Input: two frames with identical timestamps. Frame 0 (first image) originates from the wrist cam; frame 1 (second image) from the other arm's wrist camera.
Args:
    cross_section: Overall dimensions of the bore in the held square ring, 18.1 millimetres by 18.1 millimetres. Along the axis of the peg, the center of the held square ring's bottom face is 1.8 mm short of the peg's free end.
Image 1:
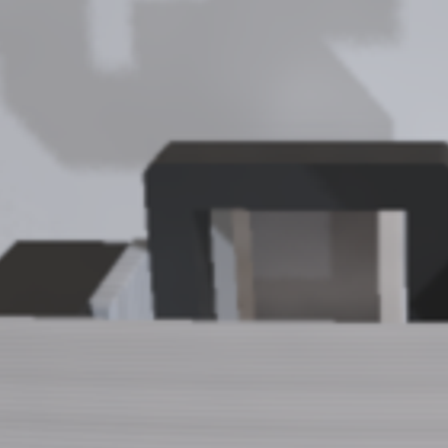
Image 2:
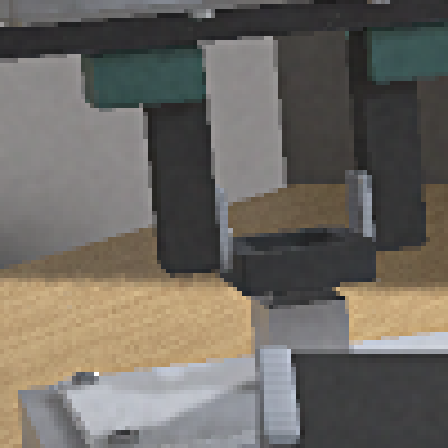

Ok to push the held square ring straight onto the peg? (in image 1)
Yes. It's lined up and straight, so slide it straight on.
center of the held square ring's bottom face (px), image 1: (310, 279)
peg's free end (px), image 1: (315, 268)
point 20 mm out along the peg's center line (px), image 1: (290, 354)
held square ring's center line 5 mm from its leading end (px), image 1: (305, 298)
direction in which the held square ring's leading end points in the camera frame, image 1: [0.00, -0.27, 0.96]
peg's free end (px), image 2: (296, 287)
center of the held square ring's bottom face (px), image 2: (295, 279)
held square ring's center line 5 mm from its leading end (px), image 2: (293, 254)
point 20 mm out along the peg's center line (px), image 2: (289, 187)
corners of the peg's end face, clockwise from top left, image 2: (260, 286), (317, 279), (334, 288), (274, 295)
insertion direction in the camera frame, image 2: [0.08, 0.98, 0.16]
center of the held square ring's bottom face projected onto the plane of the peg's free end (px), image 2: (296, 288)
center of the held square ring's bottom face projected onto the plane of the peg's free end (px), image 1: (313, 272)
